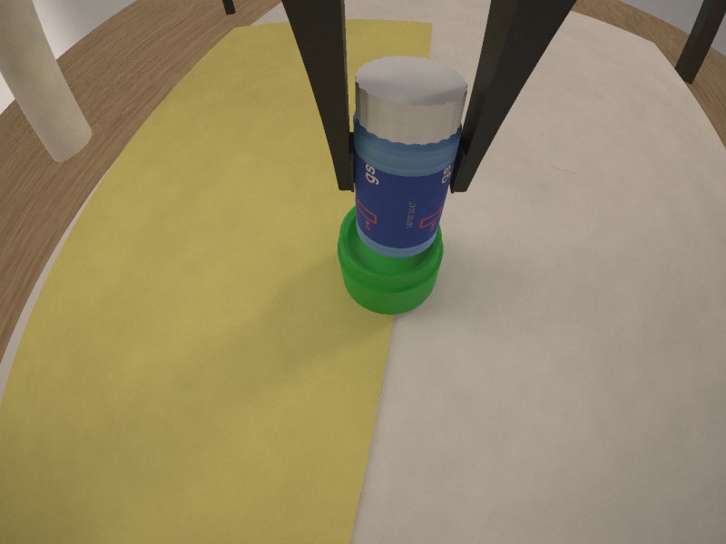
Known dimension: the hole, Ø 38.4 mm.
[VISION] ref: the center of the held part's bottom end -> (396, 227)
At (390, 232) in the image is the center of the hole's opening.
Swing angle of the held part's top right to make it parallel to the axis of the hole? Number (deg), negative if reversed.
-3
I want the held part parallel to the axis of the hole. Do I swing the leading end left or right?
right
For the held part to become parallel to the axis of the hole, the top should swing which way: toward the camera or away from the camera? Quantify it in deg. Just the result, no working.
toward, 3°
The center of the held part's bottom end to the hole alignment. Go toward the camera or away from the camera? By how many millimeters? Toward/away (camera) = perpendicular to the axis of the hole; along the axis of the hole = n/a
away, 6 mm
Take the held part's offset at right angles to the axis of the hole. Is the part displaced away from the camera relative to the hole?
No
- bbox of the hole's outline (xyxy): [347, 199, 434, 270]
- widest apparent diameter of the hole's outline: 87 px
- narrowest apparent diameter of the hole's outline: 71 px
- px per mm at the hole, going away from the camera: 1.9
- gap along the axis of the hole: 12 mm
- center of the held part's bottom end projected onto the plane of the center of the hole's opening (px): (395, 243)
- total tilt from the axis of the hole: 4°
